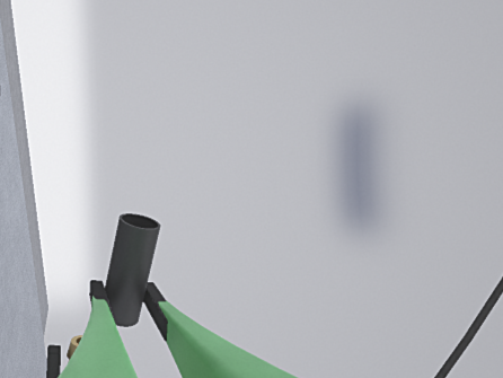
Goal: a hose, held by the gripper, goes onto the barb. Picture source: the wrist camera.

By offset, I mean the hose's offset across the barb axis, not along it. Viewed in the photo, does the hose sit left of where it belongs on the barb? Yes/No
No
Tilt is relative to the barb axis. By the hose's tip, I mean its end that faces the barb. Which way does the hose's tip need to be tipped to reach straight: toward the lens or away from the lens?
Toward the lens, by 10.3°.
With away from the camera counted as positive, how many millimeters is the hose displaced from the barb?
9.5 mm
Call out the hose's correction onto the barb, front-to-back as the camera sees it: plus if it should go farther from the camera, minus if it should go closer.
-9.5 mm
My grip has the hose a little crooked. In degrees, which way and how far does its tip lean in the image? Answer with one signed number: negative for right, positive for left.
7.9°
